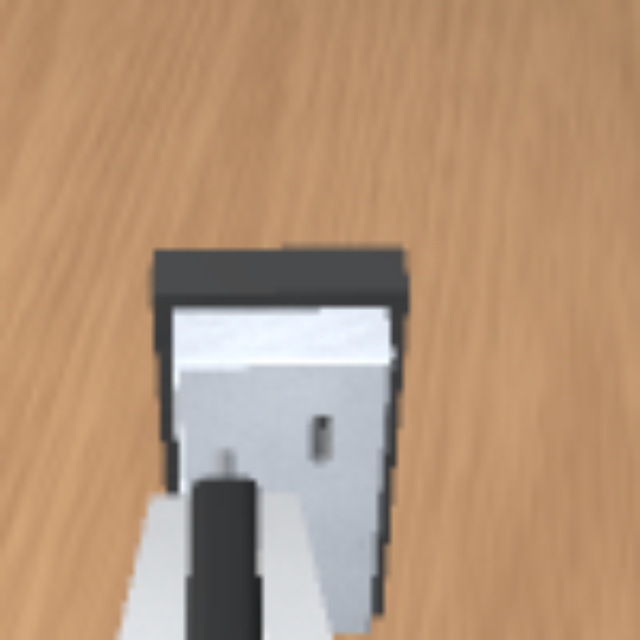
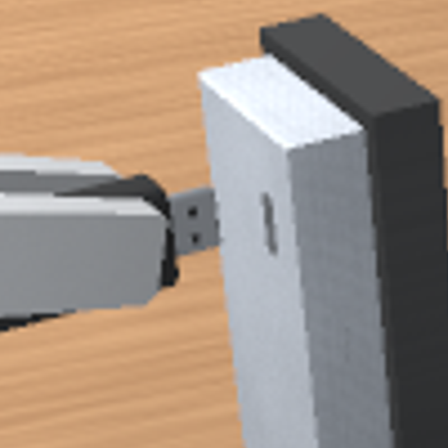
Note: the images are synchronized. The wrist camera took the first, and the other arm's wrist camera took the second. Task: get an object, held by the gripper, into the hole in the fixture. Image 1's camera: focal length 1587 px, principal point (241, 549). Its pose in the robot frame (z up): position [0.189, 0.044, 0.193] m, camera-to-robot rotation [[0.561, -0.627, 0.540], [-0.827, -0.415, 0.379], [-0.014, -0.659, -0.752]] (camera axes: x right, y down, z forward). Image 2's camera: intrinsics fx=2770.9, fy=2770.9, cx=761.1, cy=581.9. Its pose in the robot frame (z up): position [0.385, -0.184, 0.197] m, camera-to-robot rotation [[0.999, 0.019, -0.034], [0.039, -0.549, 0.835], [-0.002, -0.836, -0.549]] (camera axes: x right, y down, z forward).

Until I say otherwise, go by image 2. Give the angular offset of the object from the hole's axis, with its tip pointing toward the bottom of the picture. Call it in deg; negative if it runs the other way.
0
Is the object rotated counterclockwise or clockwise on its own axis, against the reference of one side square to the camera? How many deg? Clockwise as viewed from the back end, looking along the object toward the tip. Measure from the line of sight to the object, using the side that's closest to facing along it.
Unclear from this view: probably between 38° clockwise and 6° clockwise. I'd look again from closer, or from another side.
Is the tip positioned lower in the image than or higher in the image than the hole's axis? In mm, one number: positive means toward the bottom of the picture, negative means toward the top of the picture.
-2.8
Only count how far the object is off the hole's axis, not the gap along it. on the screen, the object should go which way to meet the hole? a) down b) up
a
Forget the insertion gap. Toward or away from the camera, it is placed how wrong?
Too far away from the camera
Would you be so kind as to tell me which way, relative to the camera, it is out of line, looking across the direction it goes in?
Away from the camera
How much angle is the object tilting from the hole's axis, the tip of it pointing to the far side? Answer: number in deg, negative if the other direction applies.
0
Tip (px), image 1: (224, 470)
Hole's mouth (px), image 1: (321, 439)
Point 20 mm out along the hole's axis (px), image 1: (330, 557)
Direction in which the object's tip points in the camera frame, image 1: [-0.02, -0.75, 0.66]
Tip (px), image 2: (215, 215)
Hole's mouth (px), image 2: (269, 225)
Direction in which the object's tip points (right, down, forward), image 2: [0.84, -0.30, 0.45]
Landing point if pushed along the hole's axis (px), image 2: (230, 211)
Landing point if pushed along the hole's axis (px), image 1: (224, 458)
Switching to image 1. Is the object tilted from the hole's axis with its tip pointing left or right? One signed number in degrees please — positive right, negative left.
0
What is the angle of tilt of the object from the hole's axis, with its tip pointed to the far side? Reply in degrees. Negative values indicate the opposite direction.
0
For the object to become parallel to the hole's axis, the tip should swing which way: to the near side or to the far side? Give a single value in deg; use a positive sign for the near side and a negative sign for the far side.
0
